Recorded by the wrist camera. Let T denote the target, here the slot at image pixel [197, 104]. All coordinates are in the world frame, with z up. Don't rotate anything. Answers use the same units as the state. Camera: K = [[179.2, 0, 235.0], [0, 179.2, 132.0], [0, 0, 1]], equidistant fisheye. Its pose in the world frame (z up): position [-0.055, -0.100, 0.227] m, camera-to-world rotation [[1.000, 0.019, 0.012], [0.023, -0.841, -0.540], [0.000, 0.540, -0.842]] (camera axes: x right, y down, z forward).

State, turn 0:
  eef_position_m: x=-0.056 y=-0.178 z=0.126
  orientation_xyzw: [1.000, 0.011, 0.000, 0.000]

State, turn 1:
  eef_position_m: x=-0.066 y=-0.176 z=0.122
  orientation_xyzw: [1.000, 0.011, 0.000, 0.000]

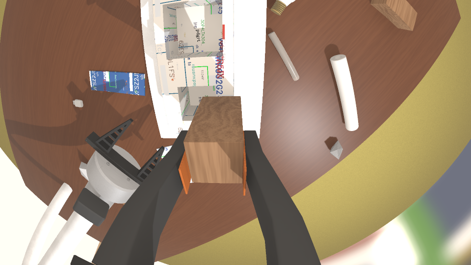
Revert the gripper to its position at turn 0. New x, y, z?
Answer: x=-0.056 y=-0.178 z=0.126
